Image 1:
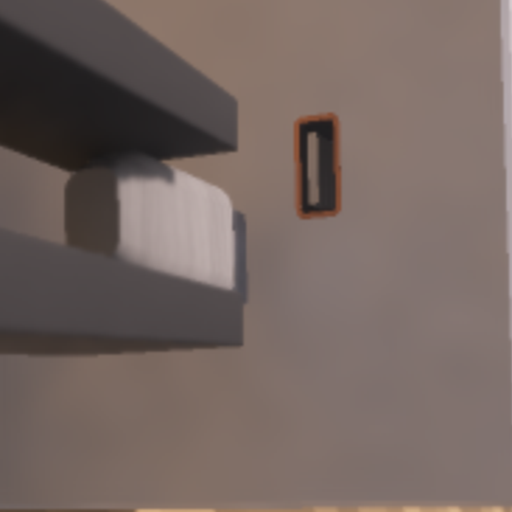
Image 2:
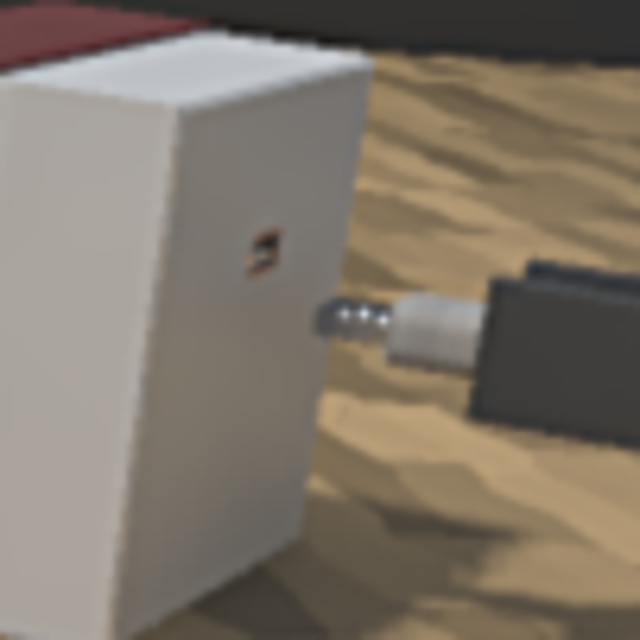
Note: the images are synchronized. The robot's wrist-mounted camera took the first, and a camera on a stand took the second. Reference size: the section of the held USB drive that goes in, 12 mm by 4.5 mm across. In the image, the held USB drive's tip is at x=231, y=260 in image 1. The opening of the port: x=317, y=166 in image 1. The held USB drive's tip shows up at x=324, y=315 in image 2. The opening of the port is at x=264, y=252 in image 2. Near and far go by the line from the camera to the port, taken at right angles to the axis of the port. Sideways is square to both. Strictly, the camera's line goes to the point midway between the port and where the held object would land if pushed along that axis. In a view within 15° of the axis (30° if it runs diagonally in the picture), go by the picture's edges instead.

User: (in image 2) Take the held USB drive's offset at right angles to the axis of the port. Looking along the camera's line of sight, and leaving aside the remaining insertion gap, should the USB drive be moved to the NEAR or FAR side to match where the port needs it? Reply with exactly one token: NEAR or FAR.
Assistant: NEAR
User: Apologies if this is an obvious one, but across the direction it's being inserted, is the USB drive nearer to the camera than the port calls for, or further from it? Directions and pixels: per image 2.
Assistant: further
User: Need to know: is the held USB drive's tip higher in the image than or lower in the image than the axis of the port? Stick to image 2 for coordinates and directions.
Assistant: Lower
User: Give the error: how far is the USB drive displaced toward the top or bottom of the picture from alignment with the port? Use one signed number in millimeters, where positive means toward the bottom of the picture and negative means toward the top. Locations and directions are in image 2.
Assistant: +8 mm
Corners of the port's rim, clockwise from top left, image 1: x=299, y=123, x=333, y=118, x=336, y=210, x=301, y=213
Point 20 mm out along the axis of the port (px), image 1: x=267, y=135
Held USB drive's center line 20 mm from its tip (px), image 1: x=170, y=240
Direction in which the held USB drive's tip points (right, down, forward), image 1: [0.42, 0.01, 0.91]
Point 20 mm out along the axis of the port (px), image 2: x=392, y=273
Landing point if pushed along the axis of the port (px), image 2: x=280, y=308
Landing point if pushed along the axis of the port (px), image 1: x=250, y=266
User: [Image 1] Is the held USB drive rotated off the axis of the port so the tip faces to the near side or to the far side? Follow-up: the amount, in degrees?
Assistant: 0°
